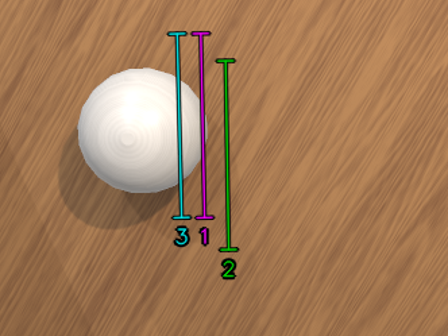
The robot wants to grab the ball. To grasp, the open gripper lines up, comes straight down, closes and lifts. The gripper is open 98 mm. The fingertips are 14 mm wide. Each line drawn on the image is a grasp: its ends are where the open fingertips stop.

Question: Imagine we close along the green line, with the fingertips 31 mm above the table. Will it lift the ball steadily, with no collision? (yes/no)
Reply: no
